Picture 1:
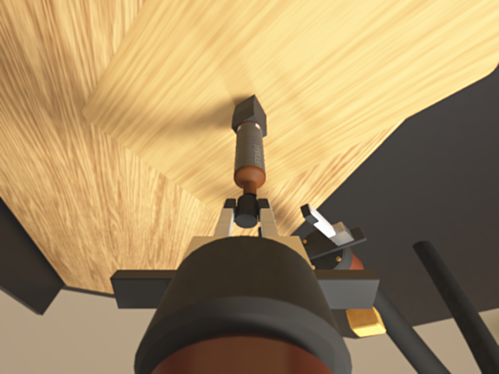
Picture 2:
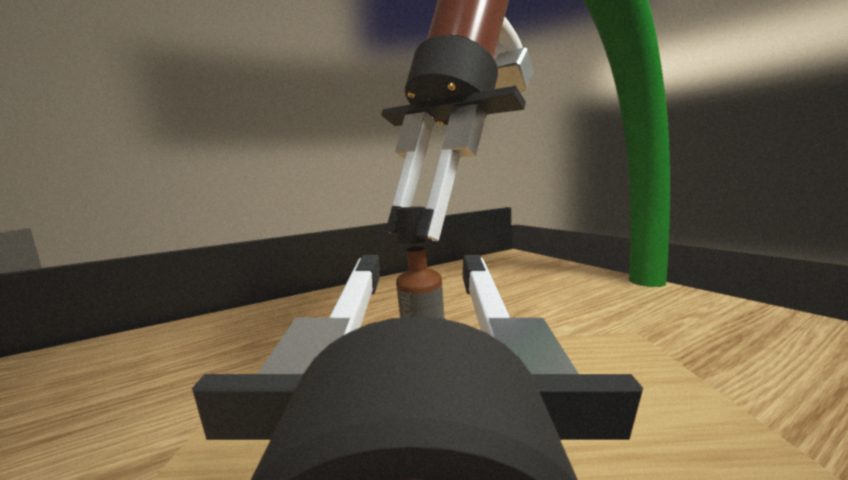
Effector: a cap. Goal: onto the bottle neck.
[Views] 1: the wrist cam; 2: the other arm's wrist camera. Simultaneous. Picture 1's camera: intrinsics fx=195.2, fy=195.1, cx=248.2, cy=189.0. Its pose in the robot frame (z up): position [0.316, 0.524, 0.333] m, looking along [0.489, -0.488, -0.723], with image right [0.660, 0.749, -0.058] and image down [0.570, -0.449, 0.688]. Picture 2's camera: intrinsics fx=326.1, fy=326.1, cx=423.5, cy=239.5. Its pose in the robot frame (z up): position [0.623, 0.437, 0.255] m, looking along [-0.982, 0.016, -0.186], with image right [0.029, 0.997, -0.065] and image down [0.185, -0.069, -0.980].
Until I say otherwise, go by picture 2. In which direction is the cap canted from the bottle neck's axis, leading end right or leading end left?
Left
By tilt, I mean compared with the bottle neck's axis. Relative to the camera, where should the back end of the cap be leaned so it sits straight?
Toward the camera
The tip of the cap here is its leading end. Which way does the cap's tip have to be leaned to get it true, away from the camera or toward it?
Away
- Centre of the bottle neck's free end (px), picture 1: x=249, y=196
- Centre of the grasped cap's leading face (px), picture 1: x=247, y=201
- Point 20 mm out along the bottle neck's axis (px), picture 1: x=249, y=215
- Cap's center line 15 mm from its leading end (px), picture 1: x=246, y=214
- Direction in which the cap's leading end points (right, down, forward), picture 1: [0.04, -0.67, 0.74]
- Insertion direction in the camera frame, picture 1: [0.00, -0.76, 0.65]
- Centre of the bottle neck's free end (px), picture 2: x=416, y=248
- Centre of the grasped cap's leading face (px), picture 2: x=412, y=241
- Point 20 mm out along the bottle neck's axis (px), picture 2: x=413, y=220
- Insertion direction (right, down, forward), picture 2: [0.08, 0.95, 0.29]
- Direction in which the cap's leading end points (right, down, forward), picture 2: [0.04, 0.98, 0.18]
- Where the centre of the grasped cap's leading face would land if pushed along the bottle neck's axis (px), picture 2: x=412, y=248
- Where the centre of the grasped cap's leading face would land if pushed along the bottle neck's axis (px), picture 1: x=247, y=197
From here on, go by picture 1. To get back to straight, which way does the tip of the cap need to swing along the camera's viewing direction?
Toward the camera
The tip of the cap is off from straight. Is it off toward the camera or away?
away
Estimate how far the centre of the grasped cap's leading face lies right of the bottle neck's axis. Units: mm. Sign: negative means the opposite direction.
-2.1
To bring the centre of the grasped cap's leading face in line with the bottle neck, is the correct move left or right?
Right
